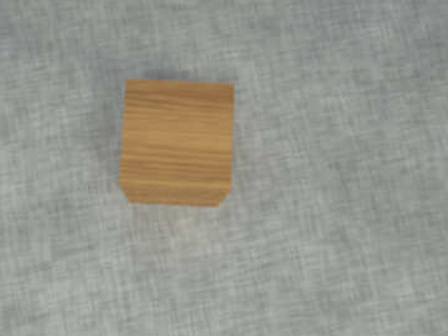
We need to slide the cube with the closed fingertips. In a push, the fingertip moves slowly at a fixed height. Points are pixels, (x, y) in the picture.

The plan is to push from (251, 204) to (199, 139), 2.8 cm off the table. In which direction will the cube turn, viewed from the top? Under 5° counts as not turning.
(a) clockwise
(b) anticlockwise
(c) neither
b
